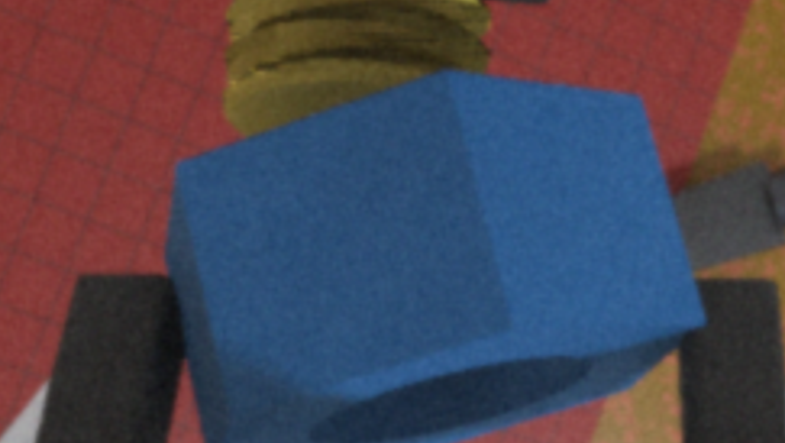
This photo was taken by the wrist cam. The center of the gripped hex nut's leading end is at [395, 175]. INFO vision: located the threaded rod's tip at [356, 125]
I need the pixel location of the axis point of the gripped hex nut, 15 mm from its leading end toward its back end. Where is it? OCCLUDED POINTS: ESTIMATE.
[436, 341]
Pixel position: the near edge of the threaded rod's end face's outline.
[356, 81]
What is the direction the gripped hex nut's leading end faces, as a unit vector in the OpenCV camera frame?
[-0.26, -0.94, 0.22]
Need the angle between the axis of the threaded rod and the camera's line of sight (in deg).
71
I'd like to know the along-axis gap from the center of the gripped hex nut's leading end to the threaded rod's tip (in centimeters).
0.57
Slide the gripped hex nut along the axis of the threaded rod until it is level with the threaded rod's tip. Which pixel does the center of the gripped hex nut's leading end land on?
[397, 112]
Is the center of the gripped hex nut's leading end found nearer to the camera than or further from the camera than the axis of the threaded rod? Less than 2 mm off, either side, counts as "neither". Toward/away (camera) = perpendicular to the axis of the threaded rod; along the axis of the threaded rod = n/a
Nearer
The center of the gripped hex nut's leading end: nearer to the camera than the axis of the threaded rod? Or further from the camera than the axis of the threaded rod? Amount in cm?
0.38 cm nearer
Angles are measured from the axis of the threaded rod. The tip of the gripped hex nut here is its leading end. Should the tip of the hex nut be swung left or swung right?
It should be swung right.
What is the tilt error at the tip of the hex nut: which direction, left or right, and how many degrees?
Left, 15°
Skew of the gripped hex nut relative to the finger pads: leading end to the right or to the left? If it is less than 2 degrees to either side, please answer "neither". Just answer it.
Left
